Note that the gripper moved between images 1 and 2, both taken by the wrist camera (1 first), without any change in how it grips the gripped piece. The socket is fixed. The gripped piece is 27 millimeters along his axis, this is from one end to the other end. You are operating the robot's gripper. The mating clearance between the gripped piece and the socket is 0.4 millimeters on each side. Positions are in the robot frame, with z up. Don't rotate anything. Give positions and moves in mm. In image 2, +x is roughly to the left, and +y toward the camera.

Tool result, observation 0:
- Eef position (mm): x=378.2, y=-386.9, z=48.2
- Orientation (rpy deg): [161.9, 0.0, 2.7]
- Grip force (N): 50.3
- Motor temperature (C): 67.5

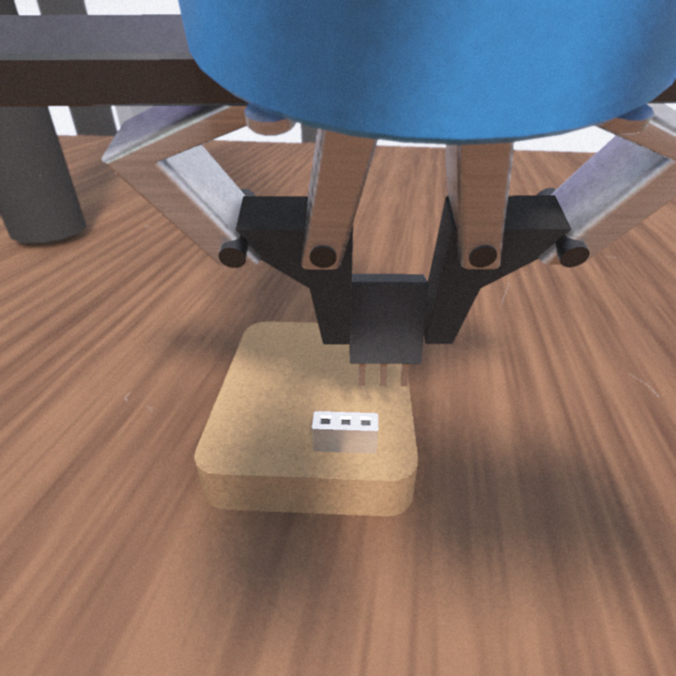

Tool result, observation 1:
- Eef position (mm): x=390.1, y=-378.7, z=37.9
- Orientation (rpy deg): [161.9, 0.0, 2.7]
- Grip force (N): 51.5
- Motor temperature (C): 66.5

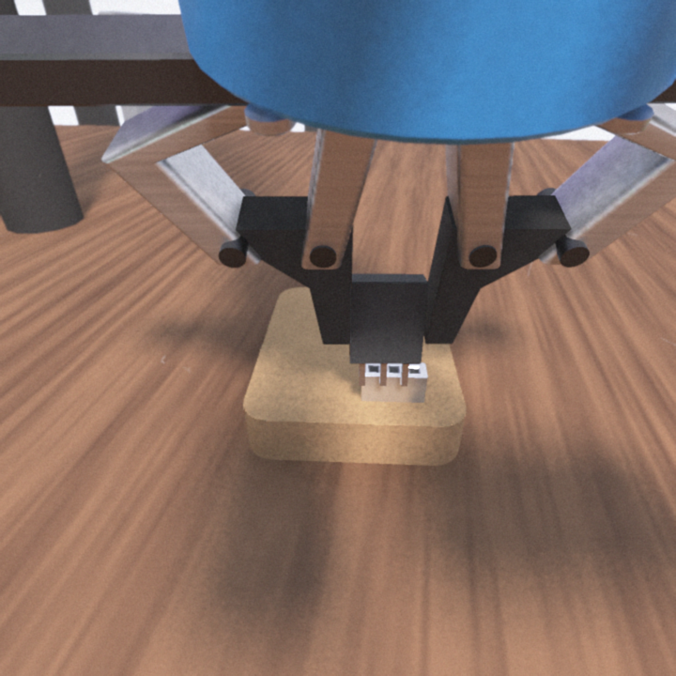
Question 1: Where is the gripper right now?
x=390.1, y=-378.7, z=37.9

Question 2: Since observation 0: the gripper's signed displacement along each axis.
x=11.9, y=8.2, z=-10.3
